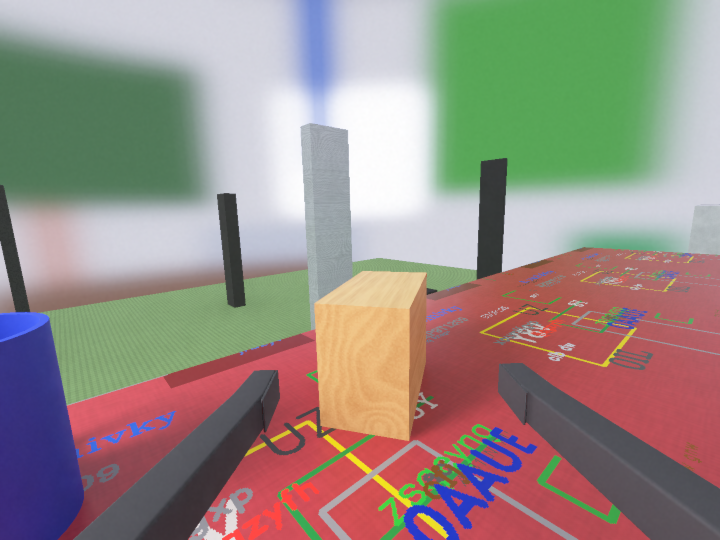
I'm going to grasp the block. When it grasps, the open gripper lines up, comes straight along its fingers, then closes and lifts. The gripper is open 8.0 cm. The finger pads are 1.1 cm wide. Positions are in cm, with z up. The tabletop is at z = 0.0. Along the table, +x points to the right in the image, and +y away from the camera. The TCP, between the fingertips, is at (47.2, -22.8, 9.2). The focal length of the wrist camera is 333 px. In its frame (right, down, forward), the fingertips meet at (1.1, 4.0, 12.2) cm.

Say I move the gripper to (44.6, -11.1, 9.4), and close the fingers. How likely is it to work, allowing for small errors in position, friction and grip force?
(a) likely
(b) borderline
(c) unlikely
c
